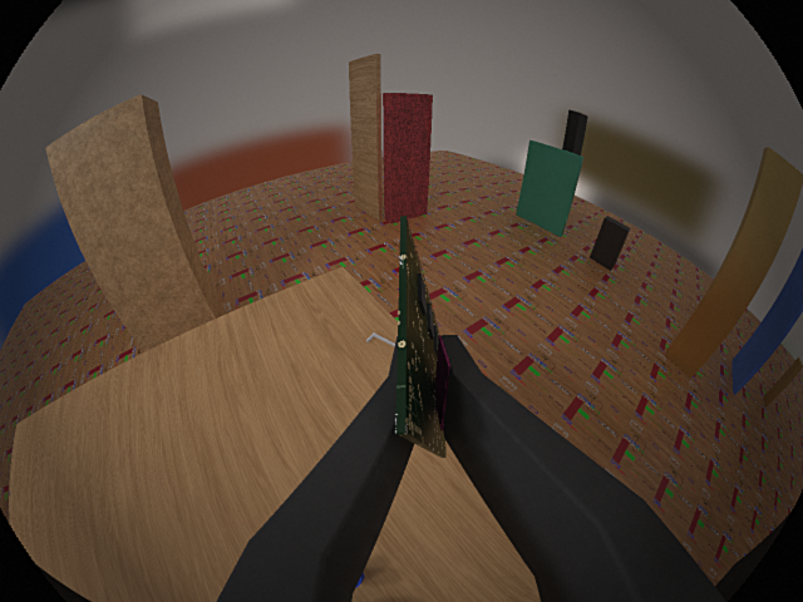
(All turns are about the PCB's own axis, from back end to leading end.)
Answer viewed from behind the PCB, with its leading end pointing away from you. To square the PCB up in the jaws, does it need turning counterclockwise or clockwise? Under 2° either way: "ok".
clockwise

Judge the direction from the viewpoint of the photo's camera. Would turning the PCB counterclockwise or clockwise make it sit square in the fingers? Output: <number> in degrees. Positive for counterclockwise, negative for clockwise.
-15
